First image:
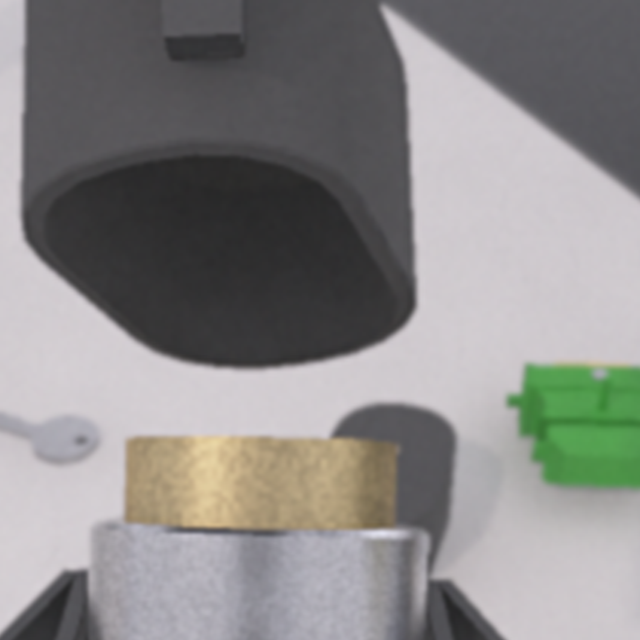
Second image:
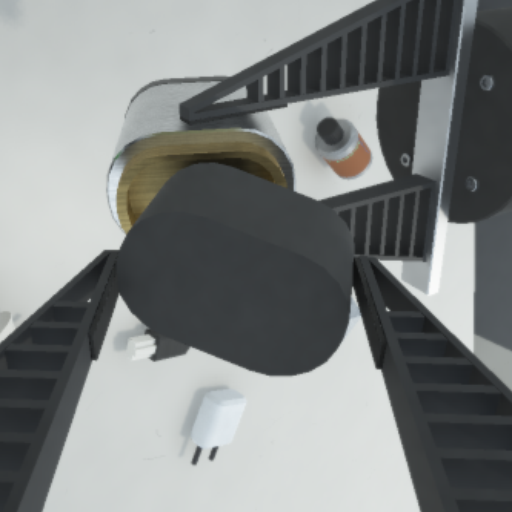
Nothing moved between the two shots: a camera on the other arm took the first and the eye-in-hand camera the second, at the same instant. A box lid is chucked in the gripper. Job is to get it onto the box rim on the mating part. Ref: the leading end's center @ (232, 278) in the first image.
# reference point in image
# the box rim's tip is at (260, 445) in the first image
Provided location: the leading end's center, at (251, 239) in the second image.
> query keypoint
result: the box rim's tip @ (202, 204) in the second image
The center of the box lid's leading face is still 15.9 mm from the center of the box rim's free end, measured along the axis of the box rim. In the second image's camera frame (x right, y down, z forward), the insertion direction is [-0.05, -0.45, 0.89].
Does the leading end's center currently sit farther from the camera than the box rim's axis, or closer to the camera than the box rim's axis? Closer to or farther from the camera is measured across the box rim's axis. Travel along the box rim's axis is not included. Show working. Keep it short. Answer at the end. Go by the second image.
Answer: The second image: leading end at (251, 239), box rim at (202, 204)
The first image: leading end at (232, 278), box rim at (260, 445)
Let g be the gap along the axis, d the offset away from the second image's camera, and s the offset to the right in the second image
s ≈ 10.7 mm
In the second image it looks 9.2 mm out along the axis: 0.38 g + 0.92 d - 0.08 s = 9.2
In the first image it looks 16.3 mm out along the axis: 1.0 g + 0.04 s = 16.3
Solving: g = 15.9 mm, d = 4.4 mm
Answer: farther
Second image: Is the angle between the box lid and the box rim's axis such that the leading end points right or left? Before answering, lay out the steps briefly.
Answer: Leading end at (251, 239)
20 mm back along its center line: (234, 283)
If it were straight, that would be at (261, 280)
The difference has a component of 26.8 px left
At about 4.74 px/mm, that's 26.8 / 4.74 = 5.7 mm
Its back end leans asin(5.7 / 20) = 17° that way, so its leading end points right
Answer: right
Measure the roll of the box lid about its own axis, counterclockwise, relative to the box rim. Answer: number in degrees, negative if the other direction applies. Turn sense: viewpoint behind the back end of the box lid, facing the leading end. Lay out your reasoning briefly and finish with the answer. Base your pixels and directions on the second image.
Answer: Across its leading end, its midline runs from (157, 201) to (347, 276)
Matched to the box rim, that would run from (154, 232) to (356, 246)
So it's rolled about 20° clockwise
Answer: -20
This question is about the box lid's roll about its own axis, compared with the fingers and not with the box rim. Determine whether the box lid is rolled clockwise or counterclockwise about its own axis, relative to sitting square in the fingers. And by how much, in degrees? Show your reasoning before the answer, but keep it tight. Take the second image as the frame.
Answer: Across its leading end, its midline runs from (157, 201) to (347, 276)
Square in the fingers, that would run from (154, 227) to (355, 251)
So it's rolled about 17° clockwise
Answer: clockwise, 17°
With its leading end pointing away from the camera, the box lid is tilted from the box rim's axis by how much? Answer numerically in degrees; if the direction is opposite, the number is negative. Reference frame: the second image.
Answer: -1
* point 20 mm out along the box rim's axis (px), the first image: (265, 257)
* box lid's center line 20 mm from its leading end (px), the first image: (230, 95)
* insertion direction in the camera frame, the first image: [-0.02, 1.00, 0.09]
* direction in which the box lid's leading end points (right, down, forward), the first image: [0.01, 0.98, -0.20]
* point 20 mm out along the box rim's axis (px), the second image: (205, 237)
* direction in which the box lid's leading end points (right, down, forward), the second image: [0.23, -0.49, 0.84]
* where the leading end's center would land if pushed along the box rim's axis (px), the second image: (245, 212)
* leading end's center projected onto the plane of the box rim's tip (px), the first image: (228, 440)
